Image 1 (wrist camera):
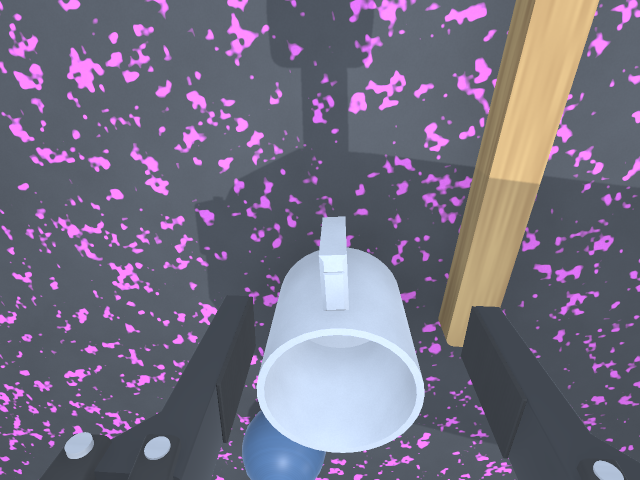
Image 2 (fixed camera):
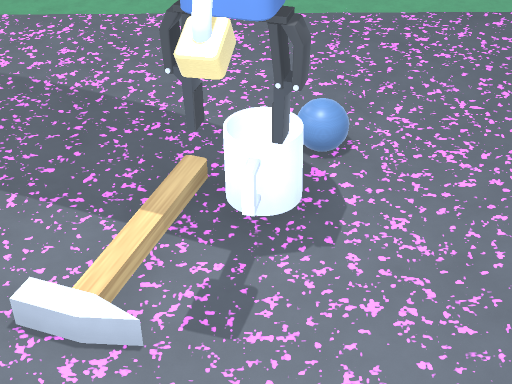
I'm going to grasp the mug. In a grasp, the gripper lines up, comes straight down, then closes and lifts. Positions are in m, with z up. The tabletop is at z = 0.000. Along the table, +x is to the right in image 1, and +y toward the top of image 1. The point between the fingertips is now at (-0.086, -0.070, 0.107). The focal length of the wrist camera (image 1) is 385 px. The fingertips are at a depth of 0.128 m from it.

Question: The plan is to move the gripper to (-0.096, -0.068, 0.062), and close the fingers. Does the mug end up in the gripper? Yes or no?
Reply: Yes

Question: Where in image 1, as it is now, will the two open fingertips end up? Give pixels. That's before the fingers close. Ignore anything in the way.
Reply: (252, 254) and (413, 261)

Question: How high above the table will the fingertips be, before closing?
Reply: 0.062 m
